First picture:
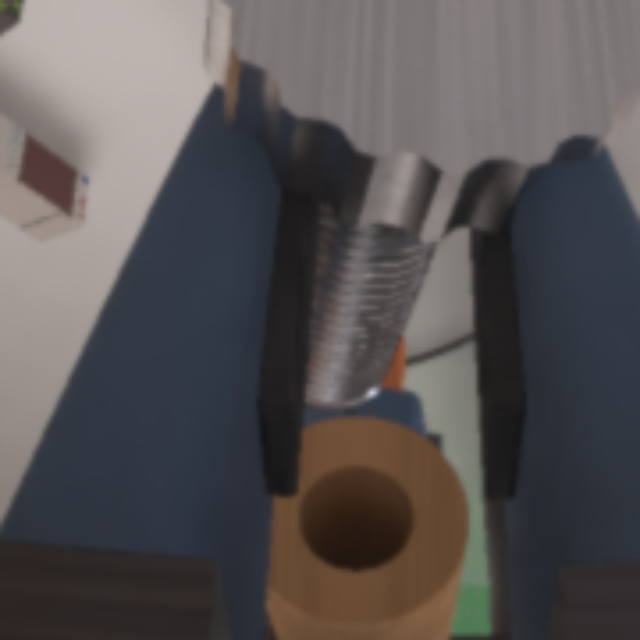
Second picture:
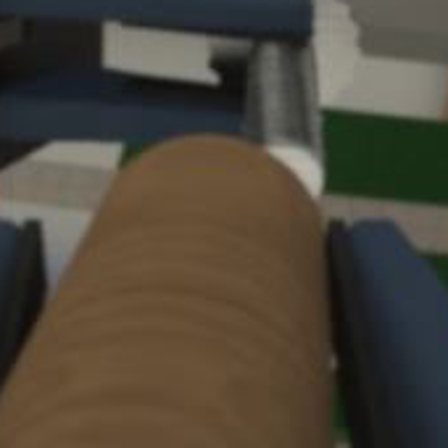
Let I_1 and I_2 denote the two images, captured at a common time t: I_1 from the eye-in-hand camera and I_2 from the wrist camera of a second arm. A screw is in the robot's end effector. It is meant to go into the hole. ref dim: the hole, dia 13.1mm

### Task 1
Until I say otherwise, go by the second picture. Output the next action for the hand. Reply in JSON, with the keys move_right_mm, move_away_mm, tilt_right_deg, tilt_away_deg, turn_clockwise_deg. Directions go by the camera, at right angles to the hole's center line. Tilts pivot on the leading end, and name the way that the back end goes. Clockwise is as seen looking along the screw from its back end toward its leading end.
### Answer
{"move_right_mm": -8.0, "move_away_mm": -1.7, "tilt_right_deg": 2, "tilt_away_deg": 9, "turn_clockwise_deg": 0}
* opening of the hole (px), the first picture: (356, 518)
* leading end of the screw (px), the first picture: (330, 356)
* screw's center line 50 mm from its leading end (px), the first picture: (420, 49)
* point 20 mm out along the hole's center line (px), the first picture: (352, 456)
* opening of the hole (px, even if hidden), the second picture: (208, 245)
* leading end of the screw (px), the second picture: (282, 181)
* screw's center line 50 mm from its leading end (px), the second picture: (283, 47)
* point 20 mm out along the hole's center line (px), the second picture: (222, 181)
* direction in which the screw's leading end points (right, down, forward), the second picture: [-0.09, 0.40, -0.91]
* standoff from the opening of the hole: 27.3 mm
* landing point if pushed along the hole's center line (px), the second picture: (278, 267)
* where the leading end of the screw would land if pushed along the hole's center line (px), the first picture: (338, 454)
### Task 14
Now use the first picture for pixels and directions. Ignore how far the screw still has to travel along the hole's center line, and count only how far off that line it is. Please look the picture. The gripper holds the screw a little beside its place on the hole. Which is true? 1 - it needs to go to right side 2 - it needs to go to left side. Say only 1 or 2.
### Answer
1
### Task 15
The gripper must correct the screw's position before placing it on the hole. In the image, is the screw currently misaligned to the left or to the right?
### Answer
To the left
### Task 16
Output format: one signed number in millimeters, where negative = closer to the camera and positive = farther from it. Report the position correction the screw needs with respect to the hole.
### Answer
-8.1
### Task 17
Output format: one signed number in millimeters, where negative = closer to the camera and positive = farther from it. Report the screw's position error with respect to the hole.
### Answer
8.1
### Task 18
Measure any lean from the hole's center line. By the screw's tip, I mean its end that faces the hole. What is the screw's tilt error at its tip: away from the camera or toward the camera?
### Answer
The tip is off by 1.9° away from the camera.
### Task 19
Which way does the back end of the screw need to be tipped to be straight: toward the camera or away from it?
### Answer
The back end needs to be tipped away from the camera.
